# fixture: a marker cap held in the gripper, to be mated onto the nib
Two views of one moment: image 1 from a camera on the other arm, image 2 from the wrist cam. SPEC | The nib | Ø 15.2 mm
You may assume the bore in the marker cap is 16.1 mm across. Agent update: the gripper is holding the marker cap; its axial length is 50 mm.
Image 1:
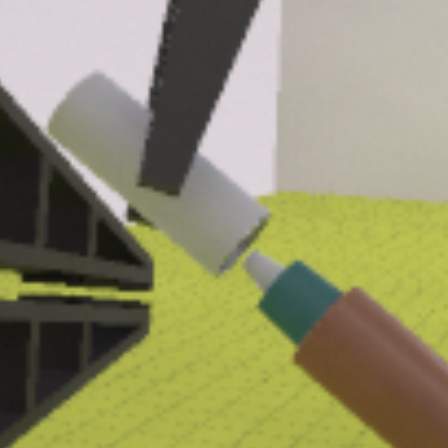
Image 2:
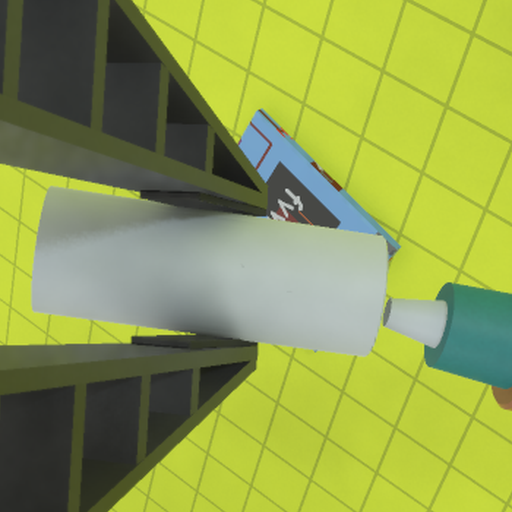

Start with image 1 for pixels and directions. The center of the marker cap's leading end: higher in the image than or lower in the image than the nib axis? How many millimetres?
Higher, 1.4 mm
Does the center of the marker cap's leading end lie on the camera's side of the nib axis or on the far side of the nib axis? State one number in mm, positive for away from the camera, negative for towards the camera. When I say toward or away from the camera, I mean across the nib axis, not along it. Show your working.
Image 1: leading end at (244, 246), nib at (248, 258)
Image 2: leading end at (374, 296), nib at (387, 312)
Let g be the gap along the axis, d the offset away from image 1's camera, and s the offset downward in image 1
s ≈ -1.4 mm
In image 1 it looks 2.5 mm out along the axis: 0.98 g - 0.2 d = 2.5
In image 2 it looks -1.9 mm across the axis (down is positive): -0.95 d - 0.32 s = -1.9
Solving: g = 3.1 mm, d = 2.5 mm
=> 2.5
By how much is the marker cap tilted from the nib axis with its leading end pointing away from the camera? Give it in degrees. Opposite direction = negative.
5
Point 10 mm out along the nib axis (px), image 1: (214, 229)
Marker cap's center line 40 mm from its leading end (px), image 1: (108, 131)
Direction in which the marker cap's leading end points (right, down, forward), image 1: [0.75, 0.66, -0.08]
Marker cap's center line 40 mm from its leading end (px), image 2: (111, 258)
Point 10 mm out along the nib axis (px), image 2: (325, 297)
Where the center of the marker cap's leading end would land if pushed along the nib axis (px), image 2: (392, 300)
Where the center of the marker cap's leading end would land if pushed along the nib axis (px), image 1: (254, 255)
